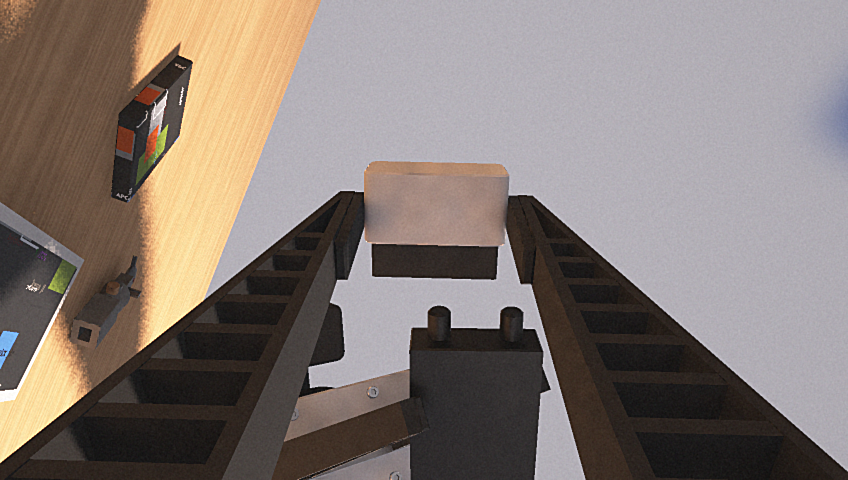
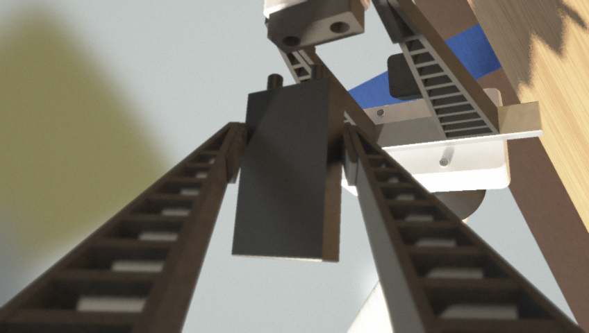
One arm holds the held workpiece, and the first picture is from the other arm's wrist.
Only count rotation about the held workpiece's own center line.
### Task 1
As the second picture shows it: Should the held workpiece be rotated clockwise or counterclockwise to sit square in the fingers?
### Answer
Clockwise

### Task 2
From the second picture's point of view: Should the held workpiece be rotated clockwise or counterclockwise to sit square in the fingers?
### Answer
Clockwise

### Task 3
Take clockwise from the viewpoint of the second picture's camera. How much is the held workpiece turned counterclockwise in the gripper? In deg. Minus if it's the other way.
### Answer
31

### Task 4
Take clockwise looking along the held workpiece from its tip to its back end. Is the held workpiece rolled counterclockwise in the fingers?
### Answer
No
